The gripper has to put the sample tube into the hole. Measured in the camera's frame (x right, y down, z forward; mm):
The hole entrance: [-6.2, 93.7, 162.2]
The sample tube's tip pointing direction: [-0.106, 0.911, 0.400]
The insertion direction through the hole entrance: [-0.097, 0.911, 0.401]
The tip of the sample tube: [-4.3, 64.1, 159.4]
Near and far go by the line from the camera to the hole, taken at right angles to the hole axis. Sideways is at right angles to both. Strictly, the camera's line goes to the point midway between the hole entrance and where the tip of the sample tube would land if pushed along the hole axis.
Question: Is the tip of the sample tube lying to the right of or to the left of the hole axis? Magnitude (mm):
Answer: 1.5 mm left
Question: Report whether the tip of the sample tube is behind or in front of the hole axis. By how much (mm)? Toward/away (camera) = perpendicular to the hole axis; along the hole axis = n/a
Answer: 9.3 mm behind
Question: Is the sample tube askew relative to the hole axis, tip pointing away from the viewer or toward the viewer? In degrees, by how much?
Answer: 0.1 deg toward
